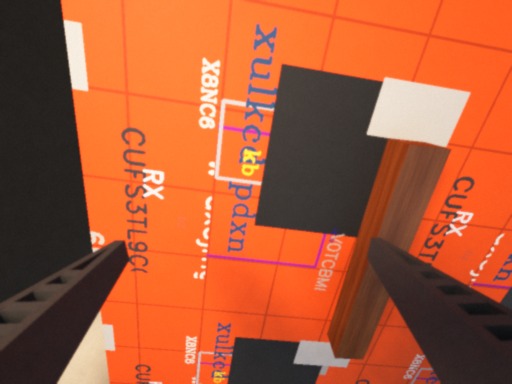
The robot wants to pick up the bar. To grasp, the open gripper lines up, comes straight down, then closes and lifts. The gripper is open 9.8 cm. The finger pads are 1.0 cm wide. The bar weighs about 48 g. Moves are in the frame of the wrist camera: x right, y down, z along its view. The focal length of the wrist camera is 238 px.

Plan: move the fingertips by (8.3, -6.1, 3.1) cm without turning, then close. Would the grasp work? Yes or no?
No
